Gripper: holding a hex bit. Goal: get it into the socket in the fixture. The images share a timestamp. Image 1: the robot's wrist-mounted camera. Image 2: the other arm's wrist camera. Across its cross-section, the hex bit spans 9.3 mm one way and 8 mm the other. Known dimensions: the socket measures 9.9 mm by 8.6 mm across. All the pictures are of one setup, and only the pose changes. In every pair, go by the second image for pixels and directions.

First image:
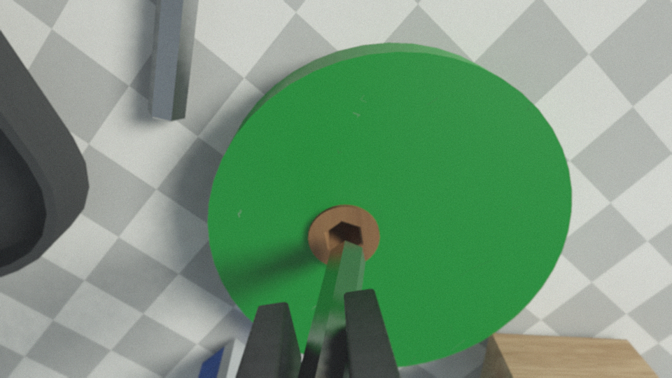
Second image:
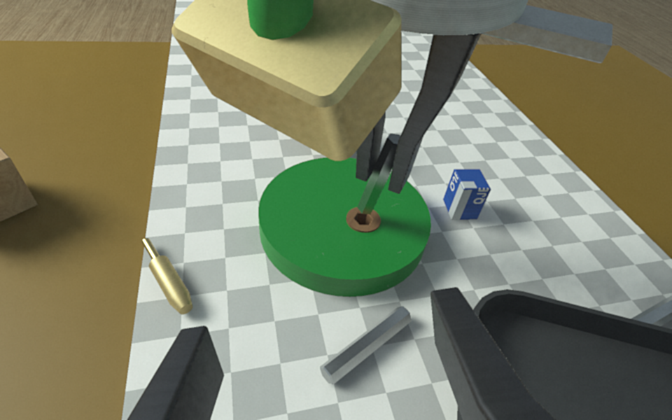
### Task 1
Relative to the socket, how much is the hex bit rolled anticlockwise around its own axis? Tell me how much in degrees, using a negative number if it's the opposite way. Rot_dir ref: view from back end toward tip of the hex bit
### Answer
1.2
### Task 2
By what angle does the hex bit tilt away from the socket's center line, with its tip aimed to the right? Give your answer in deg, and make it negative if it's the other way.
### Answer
-9.4
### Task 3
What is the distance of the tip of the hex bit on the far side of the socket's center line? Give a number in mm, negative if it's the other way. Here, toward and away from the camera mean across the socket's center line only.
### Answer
1.4
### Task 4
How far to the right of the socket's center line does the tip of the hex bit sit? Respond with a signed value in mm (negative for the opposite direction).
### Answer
-0.2
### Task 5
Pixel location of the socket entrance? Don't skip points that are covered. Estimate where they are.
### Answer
[363, 218]
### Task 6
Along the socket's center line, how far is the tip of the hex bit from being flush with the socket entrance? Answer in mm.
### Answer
5.9 mm

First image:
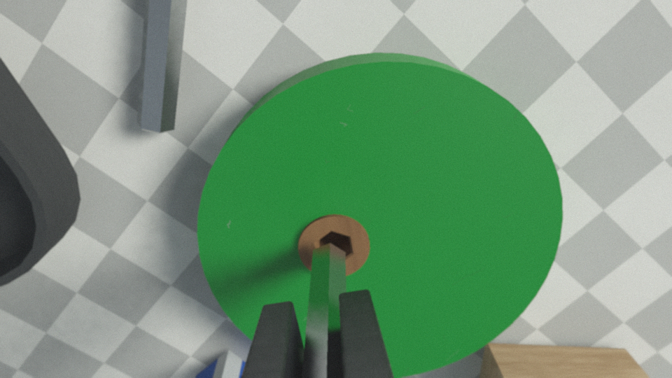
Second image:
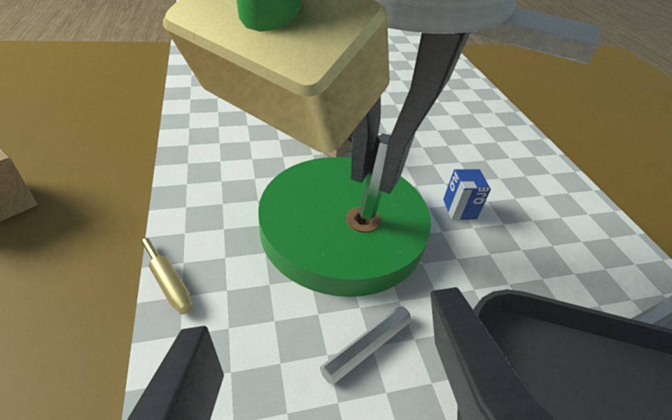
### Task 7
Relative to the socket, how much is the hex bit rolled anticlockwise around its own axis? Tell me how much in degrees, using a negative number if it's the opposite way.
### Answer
-15.1
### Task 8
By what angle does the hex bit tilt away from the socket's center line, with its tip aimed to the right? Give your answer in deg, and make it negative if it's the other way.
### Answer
-2.2
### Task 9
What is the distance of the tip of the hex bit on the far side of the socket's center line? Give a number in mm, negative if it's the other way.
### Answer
-0.6
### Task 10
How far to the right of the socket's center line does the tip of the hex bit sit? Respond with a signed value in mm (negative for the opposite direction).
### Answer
1.4
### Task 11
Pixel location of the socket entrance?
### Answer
[363, 218]
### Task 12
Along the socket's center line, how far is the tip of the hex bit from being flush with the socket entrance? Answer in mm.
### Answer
4.1 mm

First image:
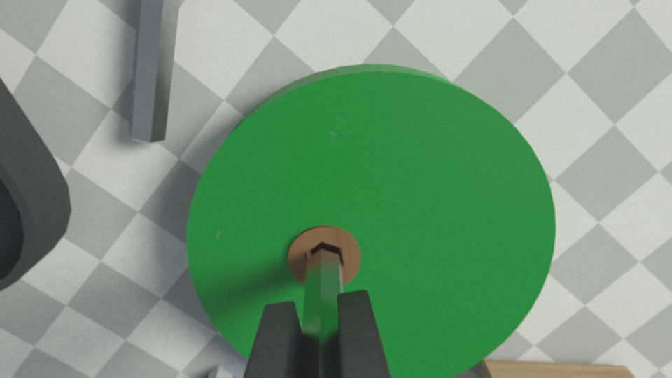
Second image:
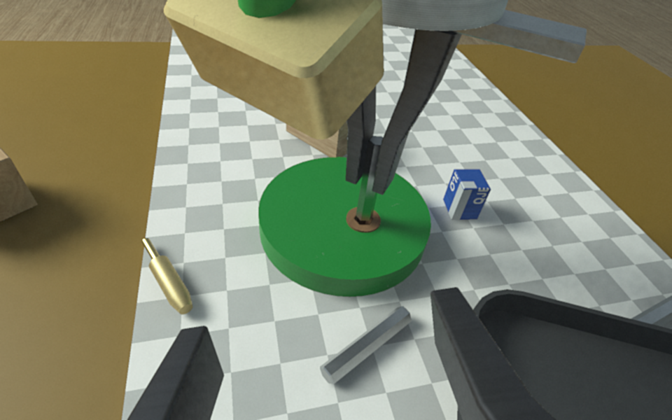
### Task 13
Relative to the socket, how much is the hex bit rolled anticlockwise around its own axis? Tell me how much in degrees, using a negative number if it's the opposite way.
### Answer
0.0
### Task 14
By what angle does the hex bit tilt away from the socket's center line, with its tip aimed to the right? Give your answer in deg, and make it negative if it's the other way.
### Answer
0.0
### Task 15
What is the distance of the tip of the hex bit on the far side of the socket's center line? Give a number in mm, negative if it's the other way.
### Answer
0.0
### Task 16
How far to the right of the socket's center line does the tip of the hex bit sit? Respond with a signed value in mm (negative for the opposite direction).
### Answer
0.0
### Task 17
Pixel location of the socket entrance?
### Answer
[363, 218]
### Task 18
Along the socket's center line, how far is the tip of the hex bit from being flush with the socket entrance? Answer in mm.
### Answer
2.0 mm

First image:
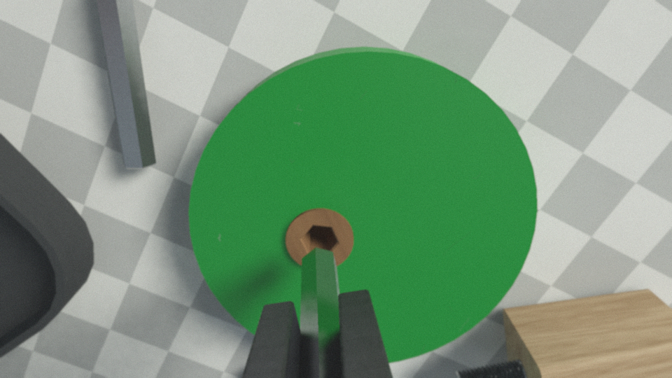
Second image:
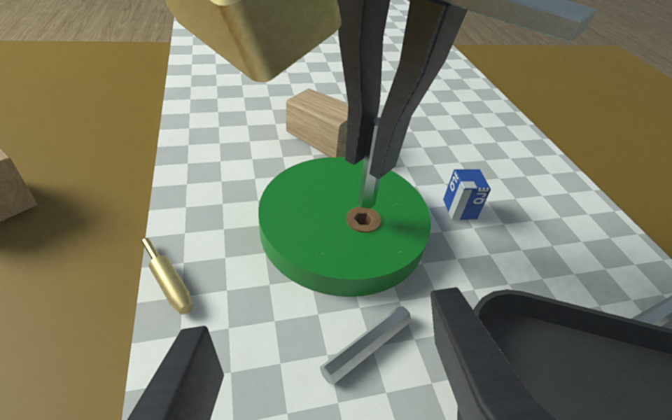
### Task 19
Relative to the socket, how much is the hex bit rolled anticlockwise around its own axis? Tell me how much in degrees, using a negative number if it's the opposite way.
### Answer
-11.4
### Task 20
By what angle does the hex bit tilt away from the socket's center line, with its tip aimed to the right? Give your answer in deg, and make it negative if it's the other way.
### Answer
0.7
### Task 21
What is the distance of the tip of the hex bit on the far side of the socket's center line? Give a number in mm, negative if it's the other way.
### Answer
0.0
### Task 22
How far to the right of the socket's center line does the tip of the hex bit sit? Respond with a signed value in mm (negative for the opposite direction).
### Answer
0.0
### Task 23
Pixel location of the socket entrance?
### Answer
[363, 218]
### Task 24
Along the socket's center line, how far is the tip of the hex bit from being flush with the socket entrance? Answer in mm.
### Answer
10.8 mm

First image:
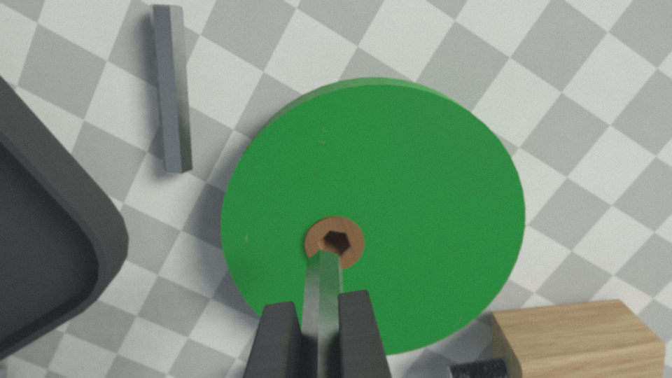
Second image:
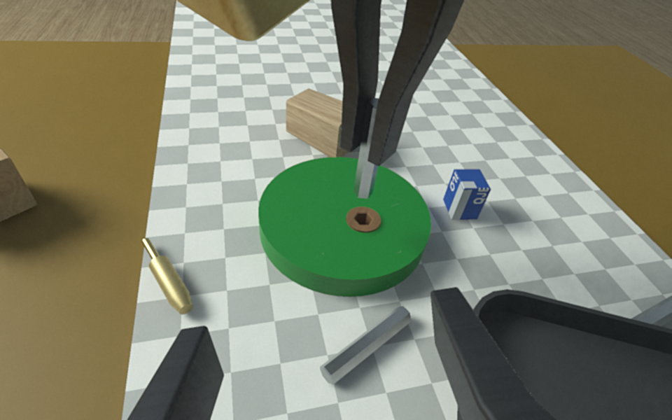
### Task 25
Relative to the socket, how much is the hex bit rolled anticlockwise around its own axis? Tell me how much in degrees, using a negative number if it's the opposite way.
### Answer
-7.0
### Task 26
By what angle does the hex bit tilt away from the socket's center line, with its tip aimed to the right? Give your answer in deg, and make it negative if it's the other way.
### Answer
0.0
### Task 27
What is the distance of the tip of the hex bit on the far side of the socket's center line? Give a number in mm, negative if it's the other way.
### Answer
-8.8
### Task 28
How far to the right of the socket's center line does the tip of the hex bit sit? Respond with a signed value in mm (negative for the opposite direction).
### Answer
-2.7
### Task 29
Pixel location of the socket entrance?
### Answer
[363, 218]
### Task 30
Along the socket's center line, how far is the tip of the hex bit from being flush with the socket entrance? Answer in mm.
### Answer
25.4 mm

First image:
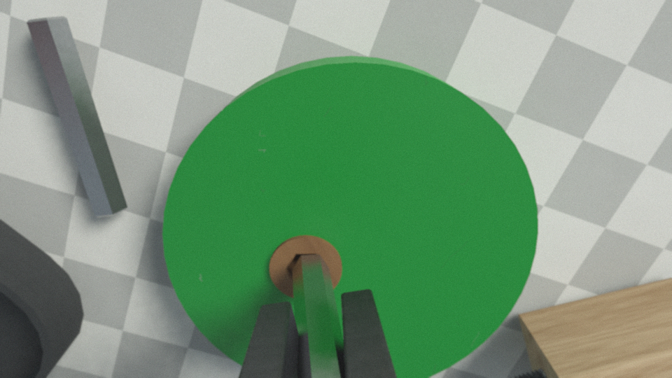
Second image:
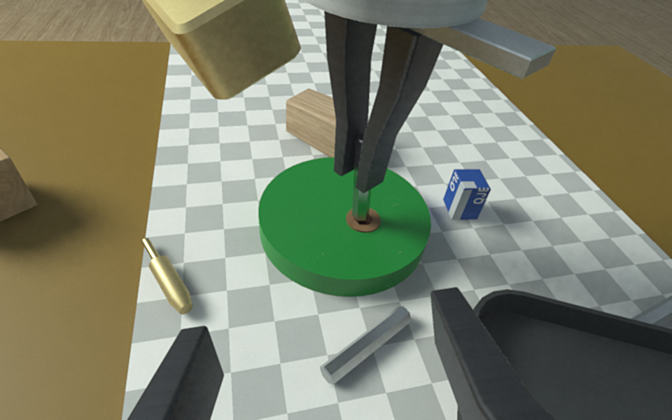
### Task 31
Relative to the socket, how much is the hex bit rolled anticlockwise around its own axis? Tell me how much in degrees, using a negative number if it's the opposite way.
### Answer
0.3
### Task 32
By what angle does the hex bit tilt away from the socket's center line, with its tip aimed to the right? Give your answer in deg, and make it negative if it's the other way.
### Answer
5.0
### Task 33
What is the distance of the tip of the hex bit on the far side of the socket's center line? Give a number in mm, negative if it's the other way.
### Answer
0.0
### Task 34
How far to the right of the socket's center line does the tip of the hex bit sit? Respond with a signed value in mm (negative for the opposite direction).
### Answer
-1.9
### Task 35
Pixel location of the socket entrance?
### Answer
[363, 218]
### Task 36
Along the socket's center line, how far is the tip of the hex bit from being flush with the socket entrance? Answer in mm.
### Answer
1.2 mm
